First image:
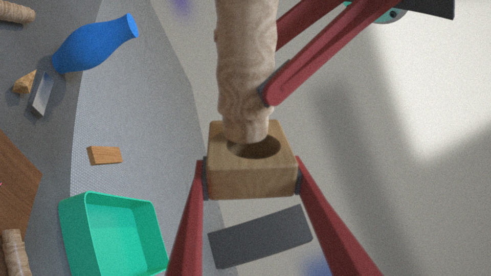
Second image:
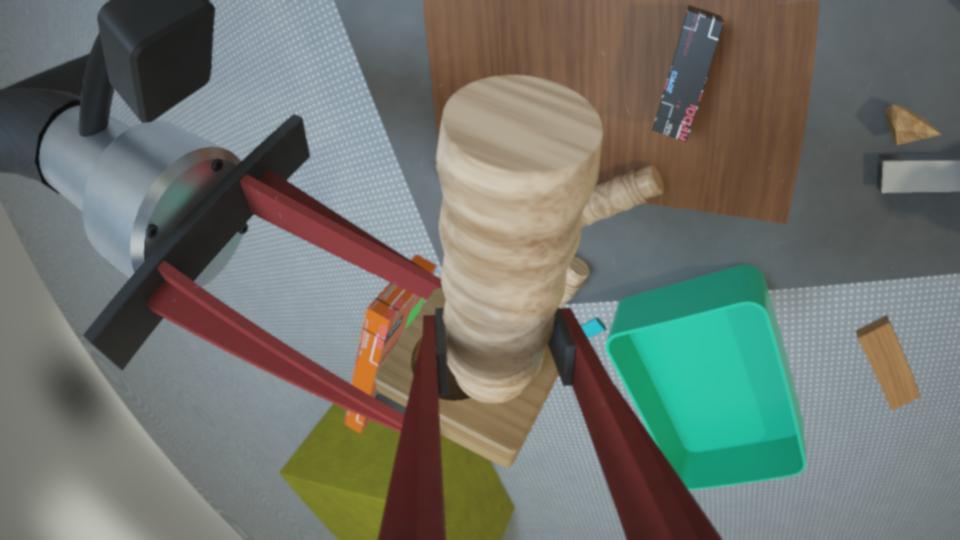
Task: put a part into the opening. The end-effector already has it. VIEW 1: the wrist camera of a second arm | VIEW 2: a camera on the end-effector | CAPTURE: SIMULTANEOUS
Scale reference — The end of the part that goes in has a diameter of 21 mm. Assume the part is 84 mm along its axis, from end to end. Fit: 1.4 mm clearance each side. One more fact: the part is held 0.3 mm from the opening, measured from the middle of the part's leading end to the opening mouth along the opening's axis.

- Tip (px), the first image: [245, 133]
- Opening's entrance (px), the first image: [253, 144]
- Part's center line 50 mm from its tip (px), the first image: [246, 22]
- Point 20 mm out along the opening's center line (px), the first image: [255, 100]
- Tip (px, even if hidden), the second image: [492, 369]
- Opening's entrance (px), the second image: [453, 360]
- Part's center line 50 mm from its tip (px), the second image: [506, 258]
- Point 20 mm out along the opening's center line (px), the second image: [452, 325]
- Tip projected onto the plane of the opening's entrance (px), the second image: [492, 369]
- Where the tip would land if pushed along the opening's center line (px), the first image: [245, 133]
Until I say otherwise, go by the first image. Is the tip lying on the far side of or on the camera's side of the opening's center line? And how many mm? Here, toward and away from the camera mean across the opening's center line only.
Far side, 10 mm
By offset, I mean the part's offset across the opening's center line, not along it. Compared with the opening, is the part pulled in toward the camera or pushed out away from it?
Pushed out
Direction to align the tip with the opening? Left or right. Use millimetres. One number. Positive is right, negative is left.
+4
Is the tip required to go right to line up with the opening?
Yes
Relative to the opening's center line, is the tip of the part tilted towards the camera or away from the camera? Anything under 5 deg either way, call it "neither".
neither
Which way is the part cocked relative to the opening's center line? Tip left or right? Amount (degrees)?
Right, 1 deg
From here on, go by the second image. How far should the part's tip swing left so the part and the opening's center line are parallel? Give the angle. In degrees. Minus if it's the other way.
0
